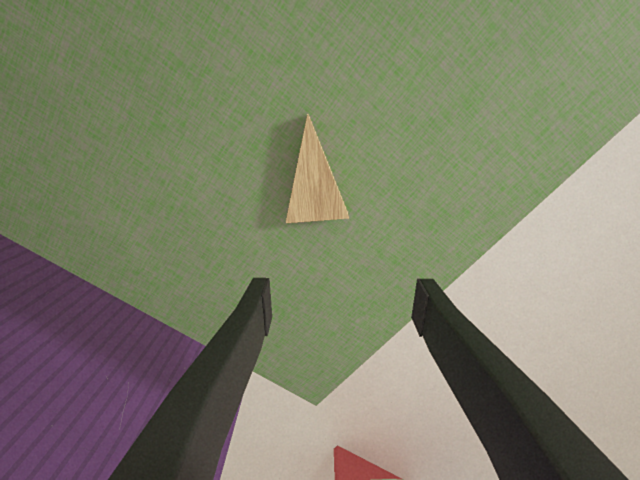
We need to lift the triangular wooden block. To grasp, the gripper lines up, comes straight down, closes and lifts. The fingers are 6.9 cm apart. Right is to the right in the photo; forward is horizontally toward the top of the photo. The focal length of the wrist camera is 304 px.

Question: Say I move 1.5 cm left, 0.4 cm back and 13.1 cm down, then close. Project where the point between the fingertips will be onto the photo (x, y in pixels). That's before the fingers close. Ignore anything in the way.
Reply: (316, 216)

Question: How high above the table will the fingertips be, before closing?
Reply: 0.8 cm

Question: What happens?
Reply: It's held firmly, and lifts cleanly.

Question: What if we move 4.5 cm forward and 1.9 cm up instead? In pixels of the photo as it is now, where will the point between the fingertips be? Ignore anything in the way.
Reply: (349, 226)

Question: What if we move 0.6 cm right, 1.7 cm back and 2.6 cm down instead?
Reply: (349, 297)

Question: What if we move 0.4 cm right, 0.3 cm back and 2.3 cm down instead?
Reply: (346, 279)
